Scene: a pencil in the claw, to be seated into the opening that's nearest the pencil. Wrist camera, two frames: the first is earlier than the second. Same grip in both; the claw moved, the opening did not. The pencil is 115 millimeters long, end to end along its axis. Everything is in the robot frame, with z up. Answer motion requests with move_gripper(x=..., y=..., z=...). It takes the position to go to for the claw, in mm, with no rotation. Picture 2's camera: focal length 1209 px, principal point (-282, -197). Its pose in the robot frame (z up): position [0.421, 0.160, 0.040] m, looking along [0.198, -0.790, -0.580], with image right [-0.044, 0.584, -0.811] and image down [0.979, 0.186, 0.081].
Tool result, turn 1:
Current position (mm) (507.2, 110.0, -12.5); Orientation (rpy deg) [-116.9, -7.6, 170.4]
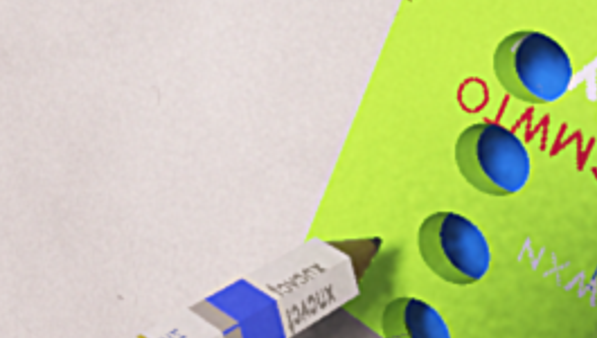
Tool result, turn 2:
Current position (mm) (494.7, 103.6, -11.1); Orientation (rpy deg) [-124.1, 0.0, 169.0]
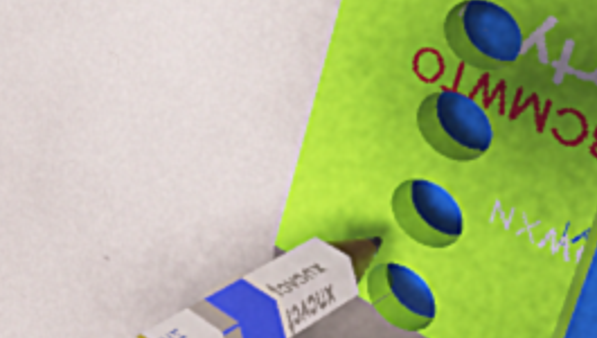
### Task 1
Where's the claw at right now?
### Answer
(494.7, 103.6, -11.1)

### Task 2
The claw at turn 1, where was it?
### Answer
(507.2, 110.0, -12.5)

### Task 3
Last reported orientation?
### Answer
[-124.1, 0.0, 169.0]
